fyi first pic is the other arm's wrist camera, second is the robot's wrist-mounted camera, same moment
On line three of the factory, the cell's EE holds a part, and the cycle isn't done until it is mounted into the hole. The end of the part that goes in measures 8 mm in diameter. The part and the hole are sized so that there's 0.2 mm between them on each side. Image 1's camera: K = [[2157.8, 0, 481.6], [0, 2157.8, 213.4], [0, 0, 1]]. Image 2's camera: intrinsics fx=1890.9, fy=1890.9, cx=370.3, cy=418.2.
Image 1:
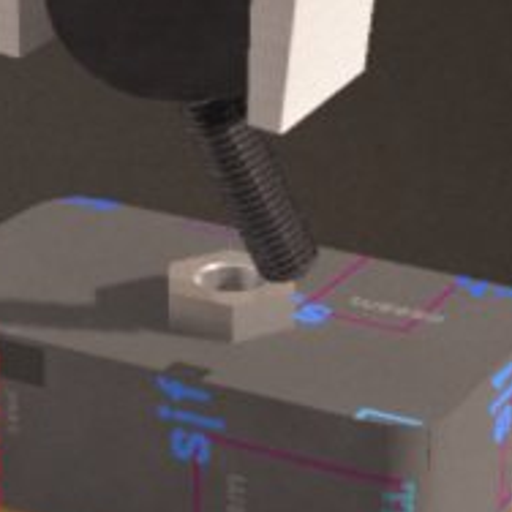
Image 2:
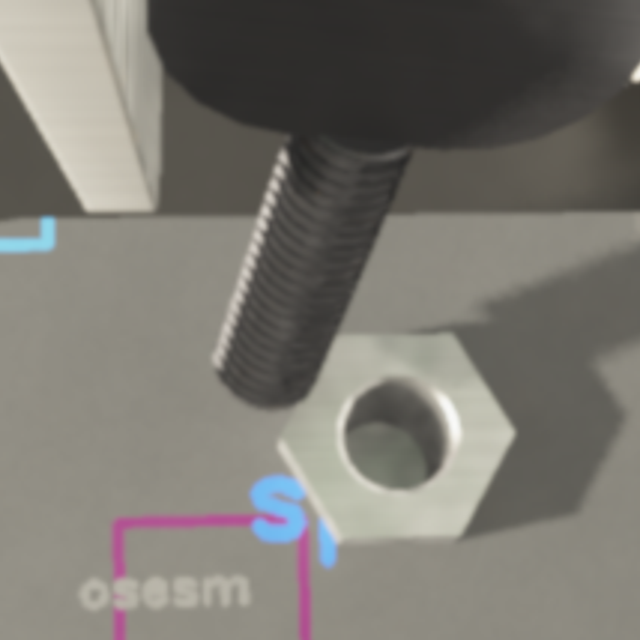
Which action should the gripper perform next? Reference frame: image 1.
Swing the part's tail end 21.1° right and 15.7° away from the camera, pivoting on its tip. Move the part 7.0 mm left and 8.4 mm away from the camera. Then guide it straight in.
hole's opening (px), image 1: (231, 276)
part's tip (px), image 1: (289, 263)
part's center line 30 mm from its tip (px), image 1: (198, 68)
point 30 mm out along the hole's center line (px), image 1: (234, 48)
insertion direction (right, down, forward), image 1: [-0.05, 0.93, 0.37]
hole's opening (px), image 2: (398, 434)
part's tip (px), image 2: (264, 368)
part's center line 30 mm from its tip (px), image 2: (371, 87)
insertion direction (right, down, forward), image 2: [-0.08, 0.17, 0.98]
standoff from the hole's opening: 5.5 mm
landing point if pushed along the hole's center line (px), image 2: (263, 383)
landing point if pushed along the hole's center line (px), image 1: (288, 304)
